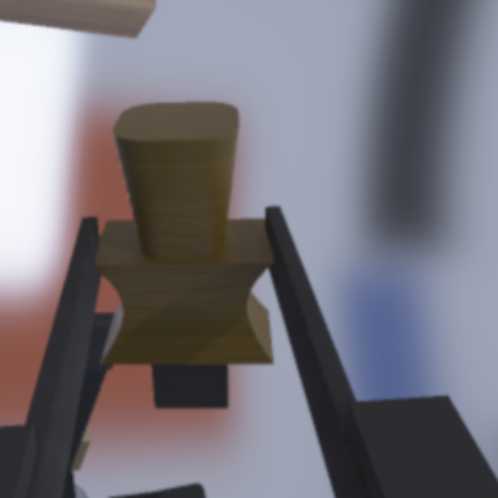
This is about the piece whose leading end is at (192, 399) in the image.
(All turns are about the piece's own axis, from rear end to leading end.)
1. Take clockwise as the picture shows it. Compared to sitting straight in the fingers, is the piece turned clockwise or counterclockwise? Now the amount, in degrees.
Clockwise, 5.6°
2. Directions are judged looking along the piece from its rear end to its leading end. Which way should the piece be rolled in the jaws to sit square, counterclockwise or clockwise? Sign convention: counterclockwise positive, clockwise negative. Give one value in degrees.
5.6
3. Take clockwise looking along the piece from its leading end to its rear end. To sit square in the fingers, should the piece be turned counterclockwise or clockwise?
Clockwise
